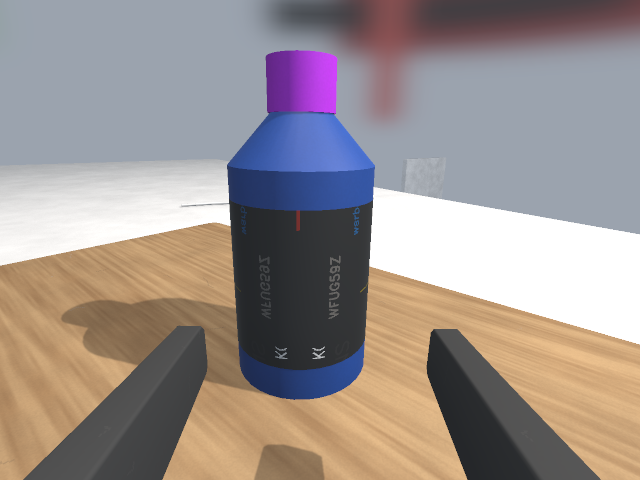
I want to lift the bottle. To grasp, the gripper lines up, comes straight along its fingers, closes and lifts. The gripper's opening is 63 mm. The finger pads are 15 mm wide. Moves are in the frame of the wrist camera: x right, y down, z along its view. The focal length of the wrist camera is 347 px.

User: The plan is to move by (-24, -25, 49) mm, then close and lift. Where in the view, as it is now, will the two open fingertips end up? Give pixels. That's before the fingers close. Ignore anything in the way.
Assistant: (187, 252) and (335, 254)

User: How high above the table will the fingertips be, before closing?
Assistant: 59 mm

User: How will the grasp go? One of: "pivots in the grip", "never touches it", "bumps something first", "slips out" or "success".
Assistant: bumps something first

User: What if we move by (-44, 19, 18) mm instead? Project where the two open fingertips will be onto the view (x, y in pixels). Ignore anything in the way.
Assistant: (92, 387) and (279, 389)

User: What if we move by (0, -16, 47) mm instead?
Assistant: (242, 274) and (393, 276)
